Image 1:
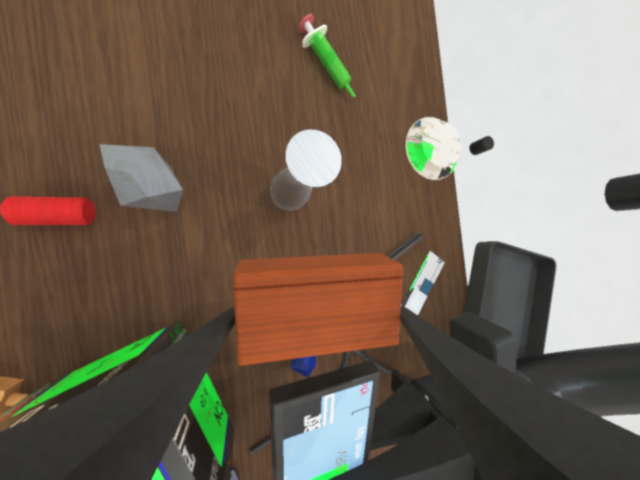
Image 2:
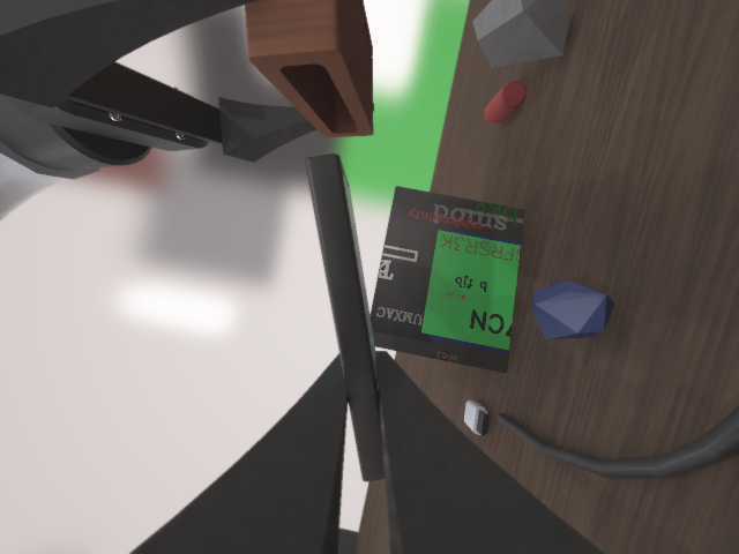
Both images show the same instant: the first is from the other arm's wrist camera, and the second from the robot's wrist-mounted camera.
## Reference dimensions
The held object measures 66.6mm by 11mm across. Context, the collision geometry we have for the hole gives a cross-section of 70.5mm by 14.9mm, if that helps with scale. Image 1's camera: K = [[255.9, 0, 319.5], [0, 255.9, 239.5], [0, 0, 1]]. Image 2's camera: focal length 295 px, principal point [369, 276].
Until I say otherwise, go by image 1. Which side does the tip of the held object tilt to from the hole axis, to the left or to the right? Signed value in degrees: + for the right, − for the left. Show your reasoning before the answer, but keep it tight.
Tip at [327, 379]
50 mm back along its center line: [324, 439]
If it were straight, that would be at [326, 451]
The difference has a component of 2.5 px to the left
At about 1.58 px/mm, that's 2.5 / 1.58 = 1.6 mm
Its tail end leans asin(1.6 / 50) = 2° that way, so its tip points to the right
So: 2
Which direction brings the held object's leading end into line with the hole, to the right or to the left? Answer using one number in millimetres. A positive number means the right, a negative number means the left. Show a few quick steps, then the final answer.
Tip at [327, 379], hole at [318, 339]
Gap along the axis ≈ 27.6 mm
Pushed straight in, it lands at [327, 336]
Its miss has a component of 9.1 px to the right
Scale that way ≈ 1.79 px/mm
Offset = 9.1 / 1.79 = 5.1 mm
So: -5.1
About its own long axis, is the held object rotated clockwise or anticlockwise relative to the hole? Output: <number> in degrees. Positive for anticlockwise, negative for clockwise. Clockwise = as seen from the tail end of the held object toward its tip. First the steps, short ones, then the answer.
Across its tip, its midline runs from [271, 396] to [375, 365]
Matched to the hole, that would run from [270, 388] to [379, 371]
So it's rolled about 9° clockwise
So: -9
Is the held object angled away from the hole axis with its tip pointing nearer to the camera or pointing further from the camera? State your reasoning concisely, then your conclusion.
Tip at [327, 379]
50 mm back along its center line: [324, 439]
If it were straight, that would be at [326, 451]
The difference has a component of 10.9 px further from the camera
At about 1.53 px/mm, that's 10.9 / 1.53 = 7.1 mm
Its tail end leans asin(7.1 / 50) = 8° that way, so its tip points nearer to the camera
So: nearer
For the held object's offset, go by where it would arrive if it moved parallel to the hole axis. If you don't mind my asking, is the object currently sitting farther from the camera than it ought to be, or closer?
farther
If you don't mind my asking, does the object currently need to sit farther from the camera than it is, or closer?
closer
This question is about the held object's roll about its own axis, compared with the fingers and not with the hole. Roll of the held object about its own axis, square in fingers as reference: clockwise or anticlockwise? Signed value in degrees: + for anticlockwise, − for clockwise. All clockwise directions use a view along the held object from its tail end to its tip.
0
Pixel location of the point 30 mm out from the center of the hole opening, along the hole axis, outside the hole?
[318, 387]
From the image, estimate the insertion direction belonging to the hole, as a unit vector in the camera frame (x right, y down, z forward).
[0.00, -0.98, -0.18]
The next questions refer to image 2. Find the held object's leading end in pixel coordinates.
[332, 174]
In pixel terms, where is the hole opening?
[329, 108]
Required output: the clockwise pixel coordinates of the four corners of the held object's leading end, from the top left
[305, 157], [336, 152], [348, 184], [329, 187]
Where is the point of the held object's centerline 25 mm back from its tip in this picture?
[342, 234]
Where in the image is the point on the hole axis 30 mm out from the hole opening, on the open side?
[331, 182]
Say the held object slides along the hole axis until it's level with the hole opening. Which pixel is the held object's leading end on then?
[330, 103]
